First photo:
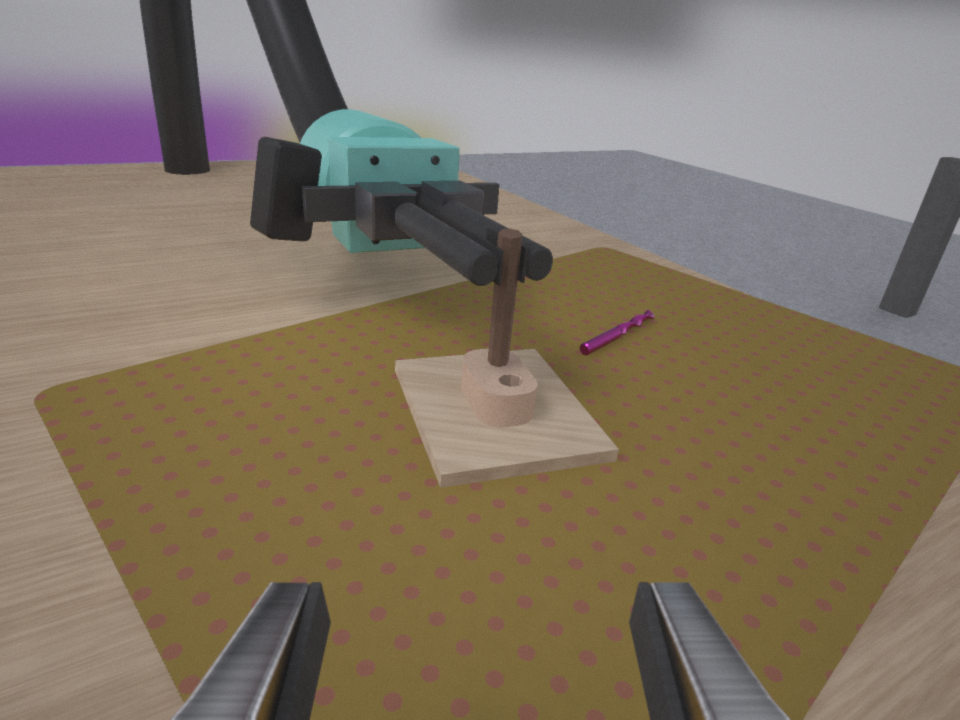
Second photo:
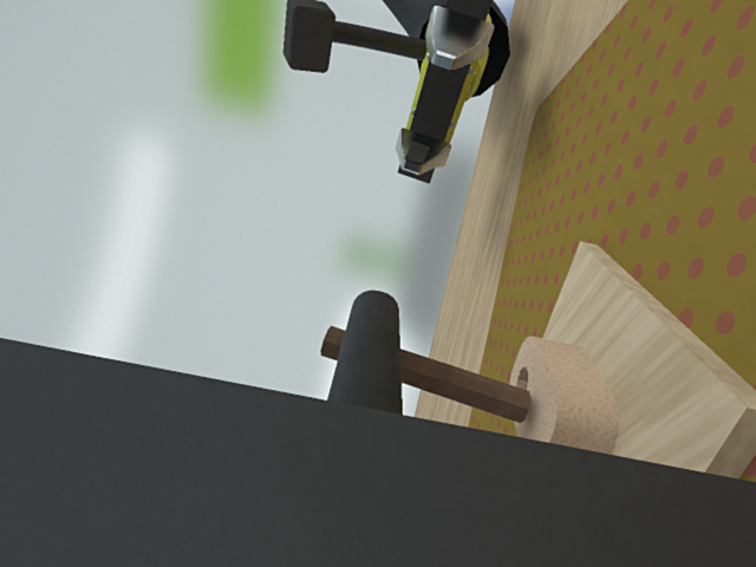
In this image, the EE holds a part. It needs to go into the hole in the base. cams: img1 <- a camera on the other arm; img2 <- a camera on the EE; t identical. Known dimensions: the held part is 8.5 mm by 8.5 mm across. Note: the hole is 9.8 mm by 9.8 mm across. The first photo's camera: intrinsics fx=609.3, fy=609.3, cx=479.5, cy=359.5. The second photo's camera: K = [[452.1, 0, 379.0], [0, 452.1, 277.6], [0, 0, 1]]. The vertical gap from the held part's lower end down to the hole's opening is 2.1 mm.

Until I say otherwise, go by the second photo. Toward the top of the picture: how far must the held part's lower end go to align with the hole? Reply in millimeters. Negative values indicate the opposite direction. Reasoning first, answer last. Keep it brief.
Tip at (524, 407), hole at (521, 383)
Gap along the axis ≈ 2.1 mm
Pushed straight in, it lands at (532, 408)
Its miss has a component of 22.8 px toward the bottom of the picture
Scale that way ≈ 3.48 px/mm
Offset = 22.8 / 3.48 = 6.6 mm
=> 6.6
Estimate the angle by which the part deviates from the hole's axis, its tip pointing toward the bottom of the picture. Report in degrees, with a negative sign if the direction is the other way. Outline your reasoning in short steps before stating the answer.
Tip at (524, 407)
50 mm back along its center line: (355, 350)
If it were straight, that would be at (349, 368)
The difference has a component of 18.9 px toward the top of the picture
At about 3.57 px/mm, that's 18.9 / 3.57 = 5.3 mm
Its back end leans asin(5.3 / 50) = 6° that way, so its tip points toward the bottom of the picture
=> 6
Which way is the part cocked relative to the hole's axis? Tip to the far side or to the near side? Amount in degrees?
4° to the near side
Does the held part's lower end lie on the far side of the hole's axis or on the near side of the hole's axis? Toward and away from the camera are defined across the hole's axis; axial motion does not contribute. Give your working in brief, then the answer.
The second photo: tip at (524, 407), hole at (521, 383)
The first photo: tip at (498, 360), hole at (510, 380)
Let g be the gap along the axis, d the offset away from the second photo's camera, and s the offset downward in the second photo
s ≈ 6.5 mm
In the second photo it looks -1.8 mm out along the axis: 0.95 g + 0.32 d - 0.01 s = -1.8
In the first photo it looks -6.3 mm across the axis (right is positive): 0.84 d + 0.54 s = -6.3
Solving: g = 2.1 mm, d = -11.7 mm
=> Near side
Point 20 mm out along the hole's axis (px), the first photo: (515, 337)
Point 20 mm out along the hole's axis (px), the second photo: (457, 369)
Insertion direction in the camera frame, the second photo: [0.98, 0.21, -0.01]
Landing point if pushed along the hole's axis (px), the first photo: (497, 365)
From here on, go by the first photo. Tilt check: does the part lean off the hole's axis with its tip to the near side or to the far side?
Far side
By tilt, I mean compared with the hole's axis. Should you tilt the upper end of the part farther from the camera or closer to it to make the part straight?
farther
